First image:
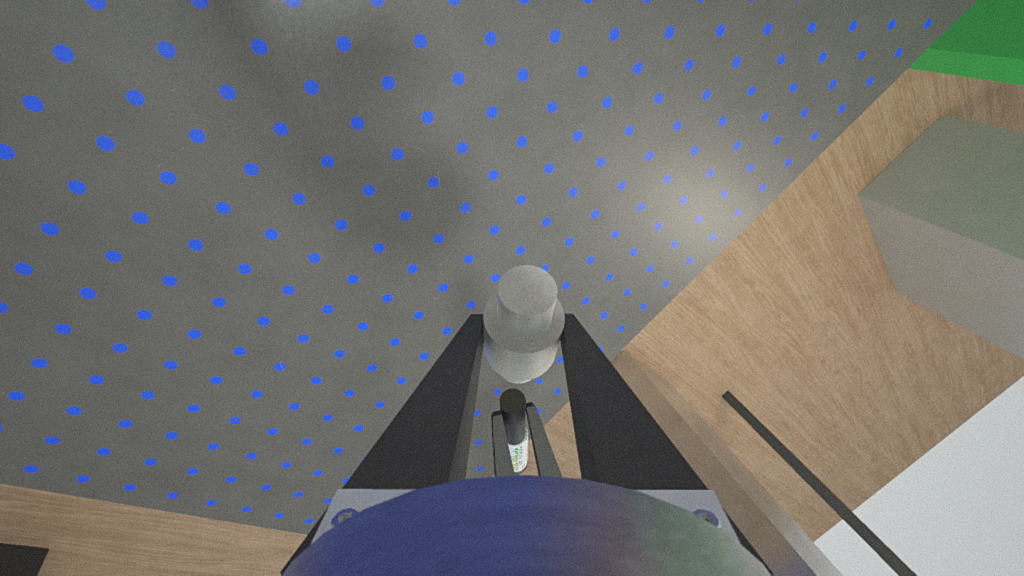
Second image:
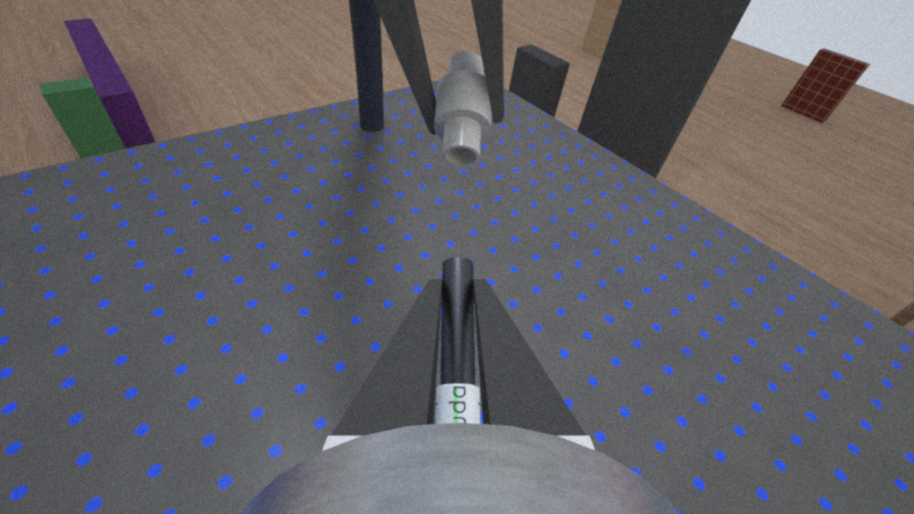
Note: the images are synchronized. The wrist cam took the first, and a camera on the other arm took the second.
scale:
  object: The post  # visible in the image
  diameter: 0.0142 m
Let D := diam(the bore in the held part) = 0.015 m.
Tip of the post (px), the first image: (512, 400)
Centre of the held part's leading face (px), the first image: (517, 363)
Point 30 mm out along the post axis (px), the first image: (511, 377)
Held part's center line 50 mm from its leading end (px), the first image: (525, 304)
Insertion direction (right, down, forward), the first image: [0.02, 0.58, 0.82]
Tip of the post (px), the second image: (457, 263)
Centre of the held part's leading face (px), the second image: (461, 156)
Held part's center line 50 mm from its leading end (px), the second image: (465, 79)
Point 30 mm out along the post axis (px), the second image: (457, 207)
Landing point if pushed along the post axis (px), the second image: (461, 258)
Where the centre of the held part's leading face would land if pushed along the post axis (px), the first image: (518, 410)

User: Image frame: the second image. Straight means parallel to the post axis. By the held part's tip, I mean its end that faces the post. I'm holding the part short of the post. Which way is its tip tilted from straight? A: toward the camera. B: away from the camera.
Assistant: B

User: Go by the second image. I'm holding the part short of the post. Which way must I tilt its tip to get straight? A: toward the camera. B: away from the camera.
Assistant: A

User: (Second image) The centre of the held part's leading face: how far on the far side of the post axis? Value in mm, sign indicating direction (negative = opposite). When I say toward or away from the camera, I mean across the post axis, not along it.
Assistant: -6.1

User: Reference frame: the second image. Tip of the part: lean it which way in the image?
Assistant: Right

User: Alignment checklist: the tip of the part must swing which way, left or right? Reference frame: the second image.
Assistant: right

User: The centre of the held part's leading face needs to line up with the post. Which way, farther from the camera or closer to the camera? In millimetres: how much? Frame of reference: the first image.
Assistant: Farther, 5.6 mm

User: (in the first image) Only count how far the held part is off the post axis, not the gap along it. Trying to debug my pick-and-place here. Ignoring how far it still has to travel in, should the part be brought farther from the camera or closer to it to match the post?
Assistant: Farther

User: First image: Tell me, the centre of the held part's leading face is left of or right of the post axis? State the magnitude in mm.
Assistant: Right, 3.1 mm

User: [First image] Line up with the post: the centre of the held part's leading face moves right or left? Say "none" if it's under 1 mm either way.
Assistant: Left
